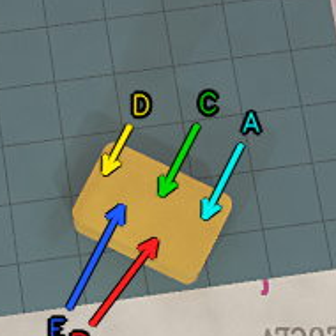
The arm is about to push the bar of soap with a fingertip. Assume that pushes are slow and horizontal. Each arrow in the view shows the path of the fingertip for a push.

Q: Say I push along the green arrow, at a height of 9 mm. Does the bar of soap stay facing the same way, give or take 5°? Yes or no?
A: Yes
